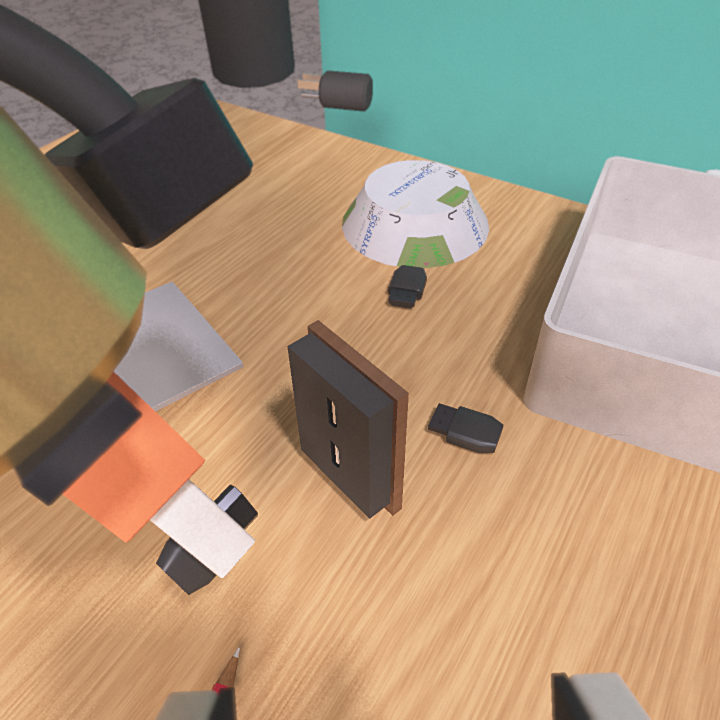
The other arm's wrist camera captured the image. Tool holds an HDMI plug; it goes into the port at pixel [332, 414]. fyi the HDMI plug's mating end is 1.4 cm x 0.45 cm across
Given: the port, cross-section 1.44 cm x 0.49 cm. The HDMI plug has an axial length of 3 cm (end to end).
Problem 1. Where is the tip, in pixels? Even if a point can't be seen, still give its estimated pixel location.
[246, 500]
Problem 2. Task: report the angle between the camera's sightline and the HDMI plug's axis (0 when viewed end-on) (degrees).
81
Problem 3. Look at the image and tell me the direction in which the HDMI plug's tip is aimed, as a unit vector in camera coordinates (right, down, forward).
[0.63, -0.66, 0.42]
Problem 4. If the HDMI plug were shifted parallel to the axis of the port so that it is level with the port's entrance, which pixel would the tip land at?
[354, 426]
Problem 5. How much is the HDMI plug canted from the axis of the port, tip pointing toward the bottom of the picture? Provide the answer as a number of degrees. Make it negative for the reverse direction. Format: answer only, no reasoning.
-13
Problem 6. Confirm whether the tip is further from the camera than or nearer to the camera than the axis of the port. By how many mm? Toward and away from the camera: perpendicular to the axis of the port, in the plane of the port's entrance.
10.3 mm nearer
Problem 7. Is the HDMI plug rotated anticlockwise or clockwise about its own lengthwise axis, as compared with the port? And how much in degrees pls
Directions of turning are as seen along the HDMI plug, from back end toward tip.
23° anticlockwise
